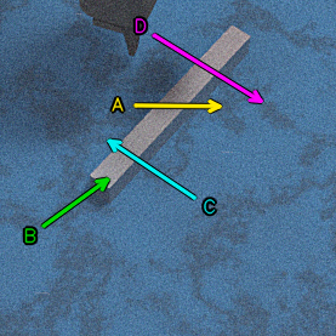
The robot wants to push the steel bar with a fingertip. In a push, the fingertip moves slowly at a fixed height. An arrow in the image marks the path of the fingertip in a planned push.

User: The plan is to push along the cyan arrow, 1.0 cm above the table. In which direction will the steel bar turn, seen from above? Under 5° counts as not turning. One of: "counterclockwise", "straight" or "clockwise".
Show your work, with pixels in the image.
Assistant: The push goes from [194, 197] to [109, 141].
In the image, it goes mostly left.
The center of mass is at [173, 111].
The push's line passes below the center of mass.
Pushing left, below the center of mass, turns it clockwise.
Answer: clockwise
